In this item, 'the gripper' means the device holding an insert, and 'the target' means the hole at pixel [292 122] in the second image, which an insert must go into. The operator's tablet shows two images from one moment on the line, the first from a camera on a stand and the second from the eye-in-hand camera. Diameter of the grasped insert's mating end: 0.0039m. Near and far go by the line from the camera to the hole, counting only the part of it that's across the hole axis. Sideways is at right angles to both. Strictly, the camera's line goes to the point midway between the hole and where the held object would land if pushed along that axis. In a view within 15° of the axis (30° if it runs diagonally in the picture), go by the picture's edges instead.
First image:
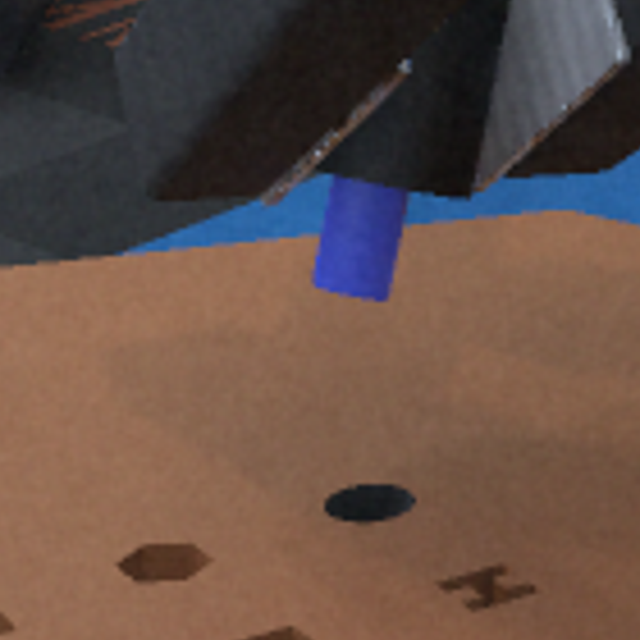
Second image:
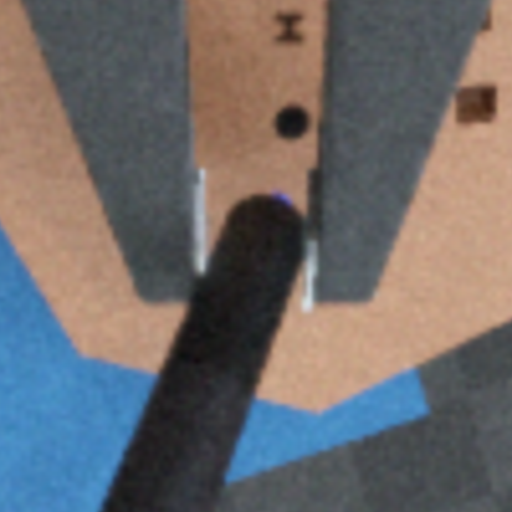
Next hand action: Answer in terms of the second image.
Swing the insert's back end 24 deg to the right, pivoting on its leading end. Shift the insert 6 mm to the right and 5 mm nearer to the camera. Then push it straight in.

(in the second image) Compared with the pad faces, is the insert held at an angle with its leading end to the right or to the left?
Right

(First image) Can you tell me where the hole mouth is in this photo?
(369, 503)

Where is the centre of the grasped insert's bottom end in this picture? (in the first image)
(349, 293)

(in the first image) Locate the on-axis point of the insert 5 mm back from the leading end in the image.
(369, 194)

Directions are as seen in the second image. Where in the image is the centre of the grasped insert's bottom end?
(277, 206)

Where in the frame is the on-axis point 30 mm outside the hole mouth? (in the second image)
(344, 226)

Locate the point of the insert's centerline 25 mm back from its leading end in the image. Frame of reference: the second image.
(228, 332)

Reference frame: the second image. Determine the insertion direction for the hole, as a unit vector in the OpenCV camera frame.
[-0.16, -0.50, 0.85]

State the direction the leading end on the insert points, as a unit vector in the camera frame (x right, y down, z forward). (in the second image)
[0.22, -0.62, 0.76]

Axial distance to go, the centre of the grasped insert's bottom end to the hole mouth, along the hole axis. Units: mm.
8 mm

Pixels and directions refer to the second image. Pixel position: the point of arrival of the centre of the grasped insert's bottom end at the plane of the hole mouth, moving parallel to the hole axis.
(266, 180)

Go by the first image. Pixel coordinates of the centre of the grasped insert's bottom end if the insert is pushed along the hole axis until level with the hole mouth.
(361, 438)

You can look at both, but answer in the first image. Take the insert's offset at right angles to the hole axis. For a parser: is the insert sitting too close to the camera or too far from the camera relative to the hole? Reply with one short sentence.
It is too far from the camera.
